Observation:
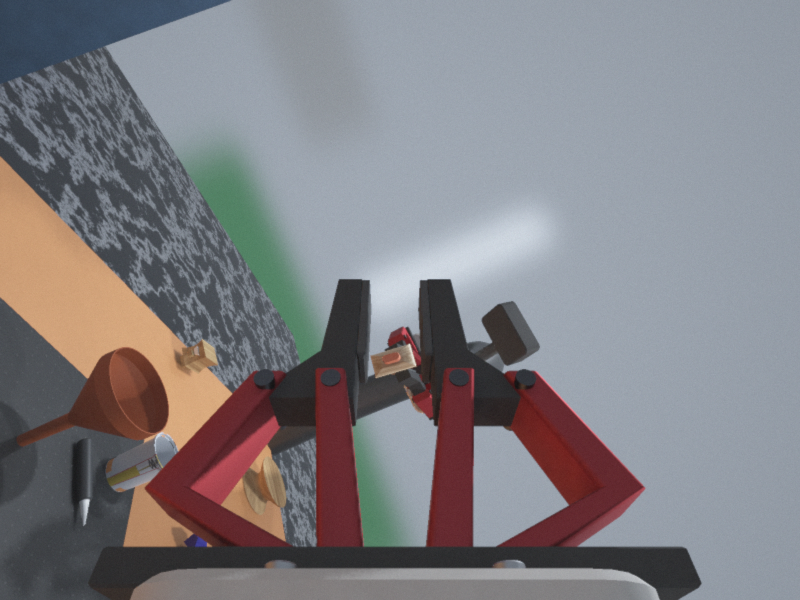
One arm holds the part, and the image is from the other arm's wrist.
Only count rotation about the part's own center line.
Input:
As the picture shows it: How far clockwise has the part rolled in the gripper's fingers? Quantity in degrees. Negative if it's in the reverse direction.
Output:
+9
